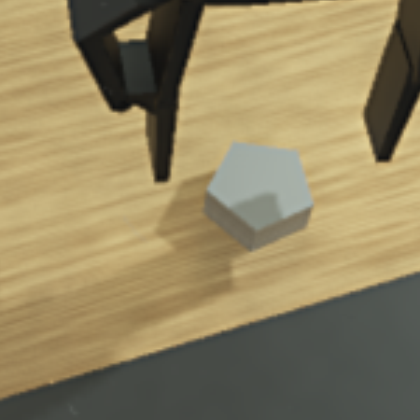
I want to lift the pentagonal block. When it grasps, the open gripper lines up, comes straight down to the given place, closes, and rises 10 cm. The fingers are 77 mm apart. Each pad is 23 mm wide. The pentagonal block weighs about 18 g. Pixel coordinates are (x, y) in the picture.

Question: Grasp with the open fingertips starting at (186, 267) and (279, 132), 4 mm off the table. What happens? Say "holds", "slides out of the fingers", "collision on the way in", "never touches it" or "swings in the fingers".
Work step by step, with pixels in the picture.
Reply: Way in: clear.
The fingers overlap it by 13 mm from their tips.
Width at the pads: 39 mm
Once gripped, the pads press on it about 20° from head-on.
Weight: about 18 g
Center of mass: (258, 194), 9 mm horizontally from the middle of where it's gripped
The pads can hold that.
Answer: holds
